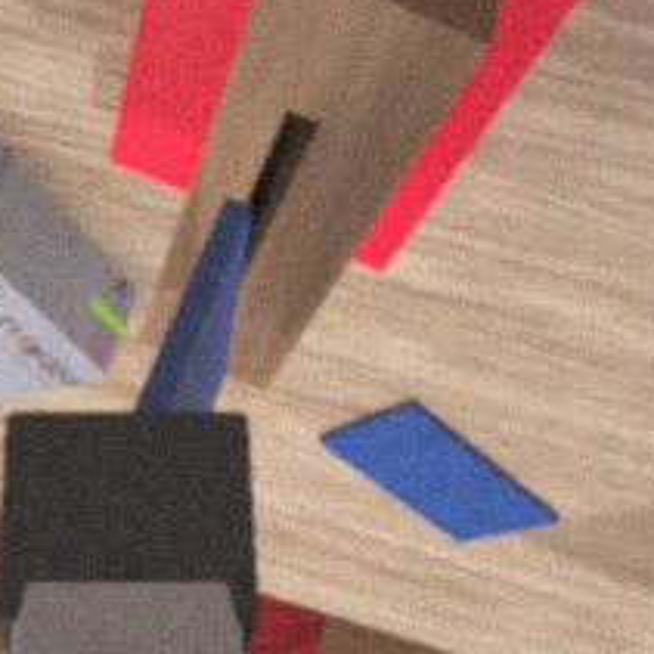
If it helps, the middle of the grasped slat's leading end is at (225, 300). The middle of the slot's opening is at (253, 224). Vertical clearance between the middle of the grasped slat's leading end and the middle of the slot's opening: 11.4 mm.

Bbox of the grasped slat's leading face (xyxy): [203, 195, 254, 379]
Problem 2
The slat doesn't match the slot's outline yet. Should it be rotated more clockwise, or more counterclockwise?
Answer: It should be rotated more clockwise.
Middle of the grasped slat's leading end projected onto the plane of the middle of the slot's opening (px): (251, 224)
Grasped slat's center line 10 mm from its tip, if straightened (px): (200, 372)
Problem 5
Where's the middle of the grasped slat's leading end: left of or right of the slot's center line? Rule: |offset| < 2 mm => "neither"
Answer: neither
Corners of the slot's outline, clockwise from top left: (286, 109), (320, 123), (228, 311), (202, 300)
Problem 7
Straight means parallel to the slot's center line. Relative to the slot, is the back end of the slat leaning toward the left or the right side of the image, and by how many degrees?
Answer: Toward the left side, 3 degrees
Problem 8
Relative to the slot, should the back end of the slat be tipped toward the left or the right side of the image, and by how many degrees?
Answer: Toward the right side, 3 degrees
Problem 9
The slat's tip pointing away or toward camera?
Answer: toward
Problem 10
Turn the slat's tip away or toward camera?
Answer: away
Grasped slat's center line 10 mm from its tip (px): (195, 373)
